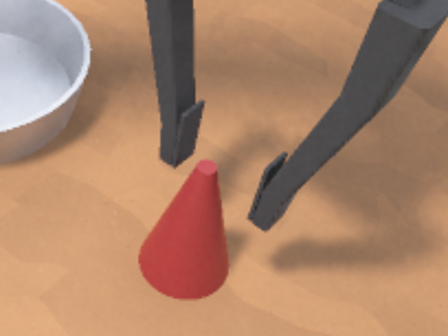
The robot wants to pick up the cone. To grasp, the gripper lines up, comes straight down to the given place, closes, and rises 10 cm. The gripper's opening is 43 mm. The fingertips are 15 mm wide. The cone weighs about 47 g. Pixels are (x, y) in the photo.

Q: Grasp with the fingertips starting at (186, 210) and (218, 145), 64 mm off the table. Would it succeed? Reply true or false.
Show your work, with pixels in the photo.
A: Way in: clear.
The fingers overlap it by 8 mm from their tips.
Width at the pads: 12 mm
Once gripped, the pads press on it about 15° from head-on.
Weight: about 47 g
Center of mass: (189, 236), 0 mm horizontally from the middle of where it's gripped
The pads can hold that.
Answer: true
